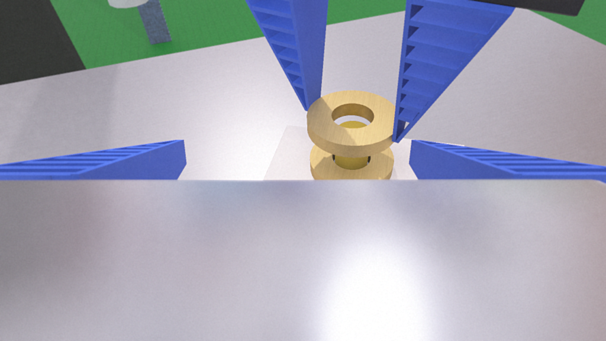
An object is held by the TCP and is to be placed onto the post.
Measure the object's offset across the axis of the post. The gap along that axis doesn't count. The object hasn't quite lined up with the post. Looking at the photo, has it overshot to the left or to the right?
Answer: It has overshot to the left.
